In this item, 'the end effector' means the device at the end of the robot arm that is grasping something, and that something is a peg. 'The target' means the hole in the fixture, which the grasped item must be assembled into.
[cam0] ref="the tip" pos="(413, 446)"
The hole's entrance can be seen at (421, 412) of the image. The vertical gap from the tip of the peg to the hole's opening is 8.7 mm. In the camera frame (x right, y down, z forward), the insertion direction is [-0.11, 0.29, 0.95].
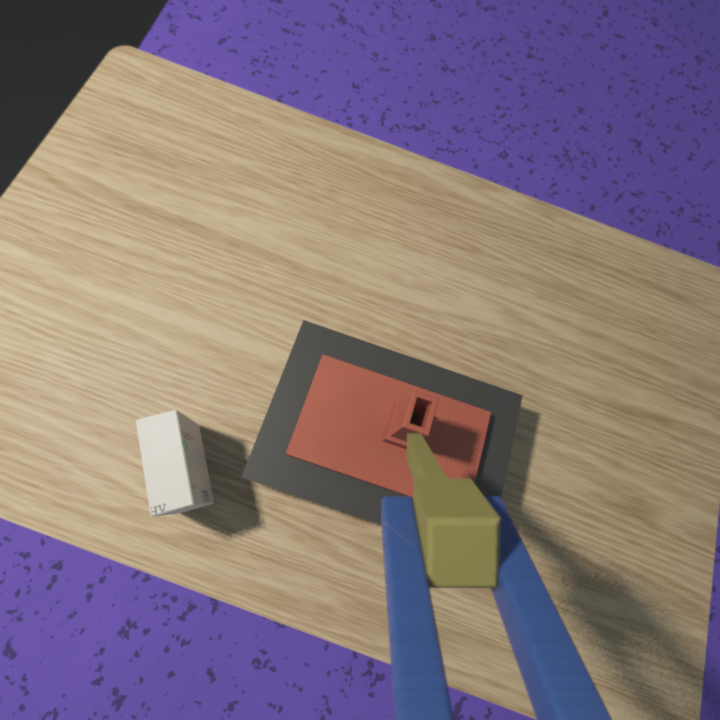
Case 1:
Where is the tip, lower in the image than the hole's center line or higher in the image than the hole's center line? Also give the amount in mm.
lower, 16 mm
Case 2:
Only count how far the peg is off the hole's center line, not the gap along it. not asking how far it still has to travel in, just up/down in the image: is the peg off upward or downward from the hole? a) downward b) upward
a
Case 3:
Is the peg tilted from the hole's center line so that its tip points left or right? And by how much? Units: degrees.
right, 6°
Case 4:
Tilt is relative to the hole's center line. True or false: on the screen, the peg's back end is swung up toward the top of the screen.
False
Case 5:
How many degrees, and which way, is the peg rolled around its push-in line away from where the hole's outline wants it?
19° counterclockwise.
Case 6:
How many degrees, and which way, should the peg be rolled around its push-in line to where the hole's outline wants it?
19° clockwise.
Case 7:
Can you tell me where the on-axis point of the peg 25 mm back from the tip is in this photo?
(422, 464)
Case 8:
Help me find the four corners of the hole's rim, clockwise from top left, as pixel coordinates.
(417, 396), (432, 401), (425, 428), (409, 423)
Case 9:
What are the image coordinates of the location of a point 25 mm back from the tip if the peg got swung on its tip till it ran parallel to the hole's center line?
(429, 439)
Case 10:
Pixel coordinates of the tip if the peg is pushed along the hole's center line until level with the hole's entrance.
(409, 448)
